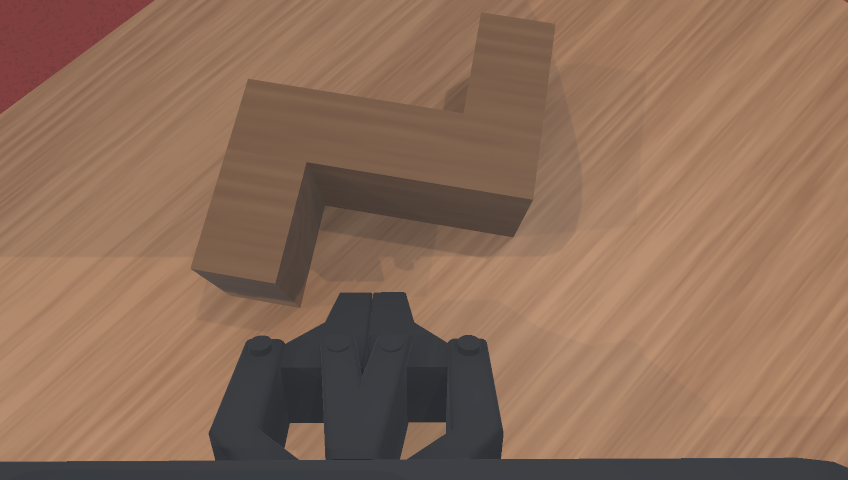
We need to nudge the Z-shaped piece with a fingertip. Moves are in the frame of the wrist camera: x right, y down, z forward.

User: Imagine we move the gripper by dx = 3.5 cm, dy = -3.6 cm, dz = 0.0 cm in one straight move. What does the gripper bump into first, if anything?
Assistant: The Z-shaped piece

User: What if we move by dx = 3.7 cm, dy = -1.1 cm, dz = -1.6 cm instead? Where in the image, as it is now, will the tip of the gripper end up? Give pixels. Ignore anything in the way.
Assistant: (544, 277)

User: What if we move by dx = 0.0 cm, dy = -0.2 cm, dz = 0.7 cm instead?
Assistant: (376, 308)
